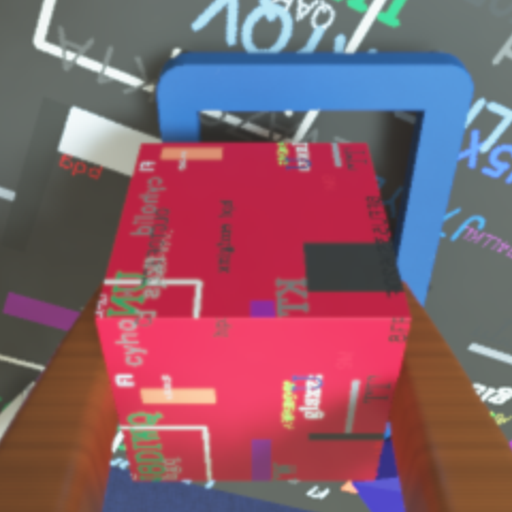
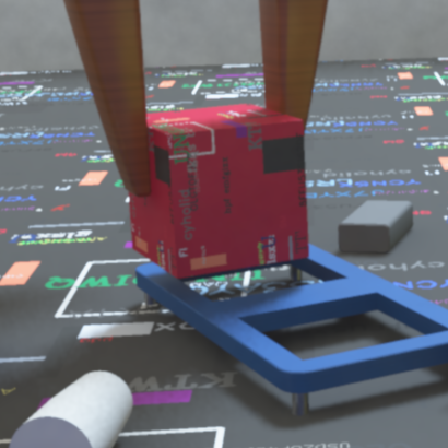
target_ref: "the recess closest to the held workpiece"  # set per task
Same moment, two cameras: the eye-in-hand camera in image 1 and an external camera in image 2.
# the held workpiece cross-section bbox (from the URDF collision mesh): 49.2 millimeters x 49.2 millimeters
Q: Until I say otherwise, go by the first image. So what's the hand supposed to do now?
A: Shift the held workpiece 13.1 mm to the right. Then guide it straight in.
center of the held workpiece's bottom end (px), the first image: (253, 227)
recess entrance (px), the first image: (305, 200)
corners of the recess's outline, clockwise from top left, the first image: (196, 110), (425, 110), (395, 273), (207, 273)
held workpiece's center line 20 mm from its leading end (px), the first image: (253, 288)
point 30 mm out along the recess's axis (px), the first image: (314, 286)
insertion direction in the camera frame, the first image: [0.00, -0.61, 0.79]
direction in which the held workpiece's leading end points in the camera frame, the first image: [0.00, -0.61, 0.79]
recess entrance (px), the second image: (253, 273)
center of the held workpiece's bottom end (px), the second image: (219, 253)
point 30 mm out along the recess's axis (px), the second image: (249, 194)
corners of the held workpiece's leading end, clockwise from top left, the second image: (132, 249), (256, 230), (309, 257), (177, 278)
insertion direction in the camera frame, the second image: [0.02, 0.98, 0.21]
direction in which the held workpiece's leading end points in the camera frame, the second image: [0.02, 0.98, 0.21]
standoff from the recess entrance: 9.8 mm
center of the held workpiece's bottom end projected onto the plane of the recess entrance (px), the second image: (221, 279)
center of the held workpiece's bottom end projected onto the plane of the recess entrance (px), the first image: (254, 202)
